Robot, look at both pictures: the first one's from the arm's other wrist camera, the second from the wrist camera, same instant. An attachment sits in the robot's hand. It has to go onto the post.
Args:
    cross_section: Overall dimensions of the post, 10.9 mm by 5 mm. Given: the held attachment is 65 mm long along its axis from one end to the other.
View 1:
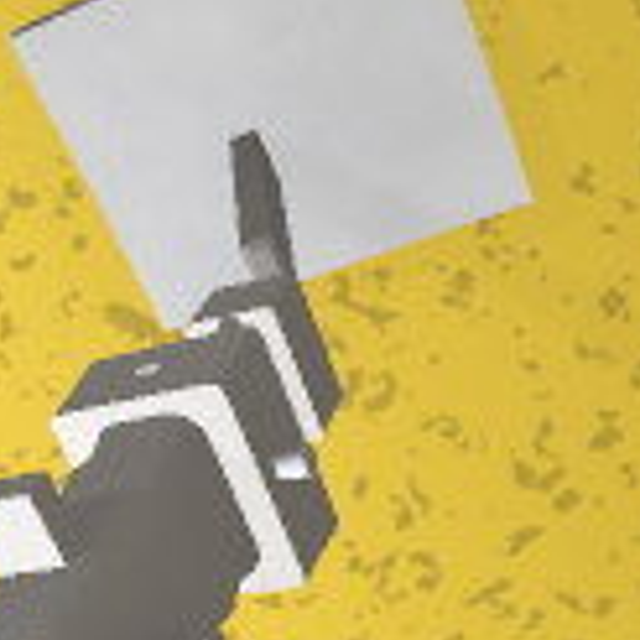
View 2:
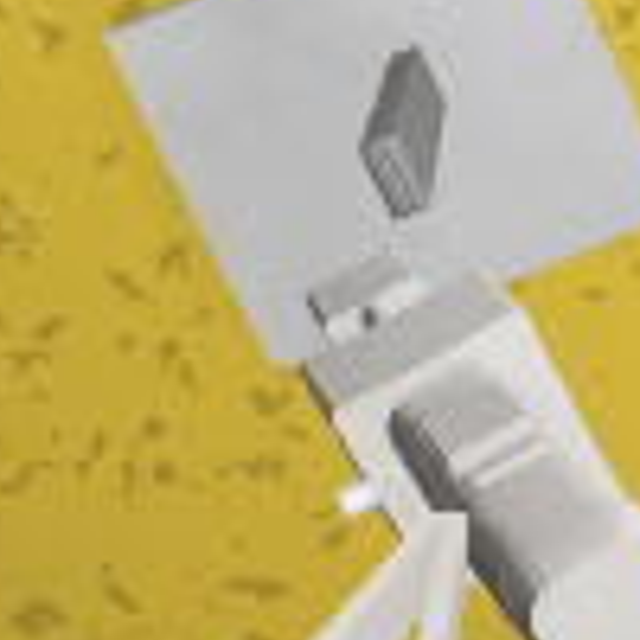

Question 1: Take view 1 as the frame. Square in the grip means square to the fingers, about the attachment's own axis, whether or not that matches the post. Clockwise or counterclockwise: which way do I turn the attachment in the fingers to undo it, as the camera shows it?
clockwise
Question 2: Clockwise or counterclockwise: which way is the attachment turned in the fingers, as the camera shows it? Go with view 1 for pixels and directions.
counterclockwise
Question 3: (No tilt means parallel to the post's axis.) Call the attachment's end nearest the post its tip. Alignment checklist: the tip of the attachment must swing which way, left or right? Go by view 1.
left
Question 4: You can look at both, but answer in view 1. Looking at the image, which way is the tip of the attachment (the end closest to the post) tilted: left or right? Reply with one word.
right
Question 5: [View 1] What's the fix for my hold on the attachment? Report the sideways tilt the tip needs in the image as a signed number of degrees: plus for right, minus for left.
-20°
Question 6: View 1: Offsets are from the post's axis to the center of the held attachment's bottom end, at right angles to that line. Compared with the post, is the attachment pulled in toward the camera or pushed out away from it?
Pulled in
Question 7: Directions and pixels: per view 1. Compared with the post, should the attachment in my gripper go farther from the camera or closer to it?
It should go farther from the camera.
